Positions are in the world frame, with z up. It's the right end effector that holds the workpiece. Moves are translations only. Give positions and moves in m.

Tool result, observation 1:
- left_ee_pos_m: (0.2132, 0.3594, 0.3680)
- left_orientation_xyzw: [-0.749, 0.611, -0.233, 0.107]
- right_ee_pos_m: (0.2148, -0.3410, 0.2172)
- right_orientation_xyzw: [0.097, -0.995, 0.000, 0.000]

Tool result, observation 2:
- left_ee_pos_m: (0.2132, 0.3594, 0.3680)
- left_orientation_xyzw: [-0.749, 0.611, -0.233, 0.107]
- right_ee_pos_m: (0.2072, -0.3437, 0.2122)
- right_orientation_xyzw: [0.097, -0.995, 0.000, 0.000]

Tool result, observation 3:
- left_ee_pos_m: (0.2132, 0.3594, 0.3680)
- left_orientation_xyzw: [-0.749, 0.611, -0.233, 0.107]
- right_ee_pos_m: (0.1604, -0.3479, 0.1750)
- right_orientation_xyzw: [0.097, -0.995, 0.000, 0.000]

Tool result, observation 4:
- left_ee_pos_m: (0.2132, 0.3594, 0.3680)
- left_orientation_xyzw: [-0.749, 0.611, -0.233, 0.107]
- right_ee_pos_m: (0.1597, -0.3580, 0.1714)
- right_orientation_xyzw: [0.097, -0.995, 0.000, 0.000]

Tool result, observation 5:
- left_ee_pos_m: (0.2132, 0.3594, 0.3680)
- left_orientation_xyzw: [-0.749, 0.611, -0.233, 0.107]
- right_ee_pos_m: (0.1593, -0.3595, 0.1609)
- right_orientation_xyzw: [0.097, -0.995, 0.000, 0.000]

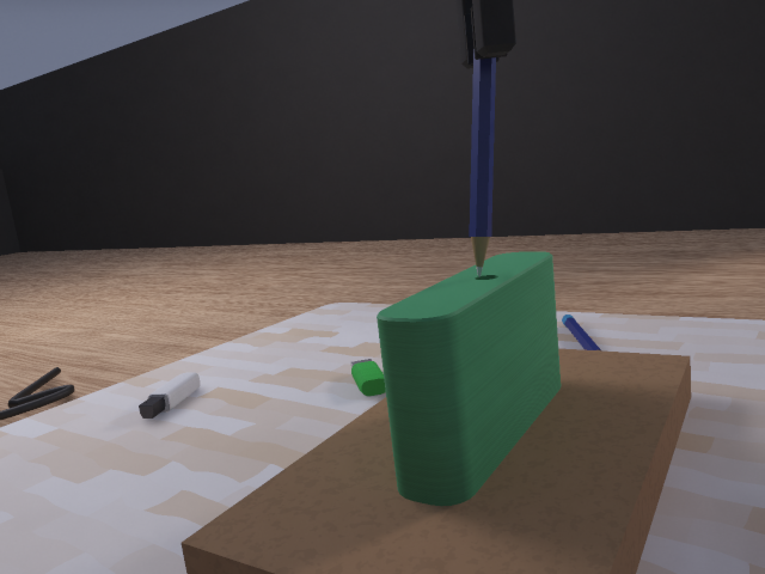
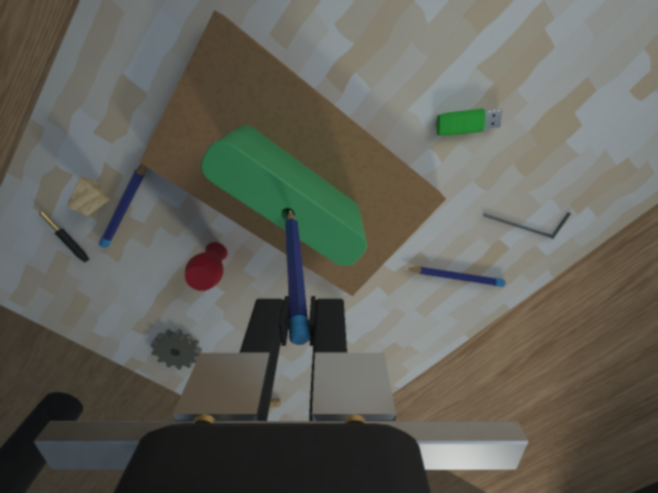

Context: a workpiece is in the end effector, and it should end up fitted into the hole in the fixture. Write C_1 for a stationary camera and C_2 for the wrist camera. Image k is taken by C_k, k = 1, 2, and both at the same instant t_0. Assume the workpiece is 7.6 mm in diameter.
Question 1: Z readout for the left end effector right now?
0.3680 m
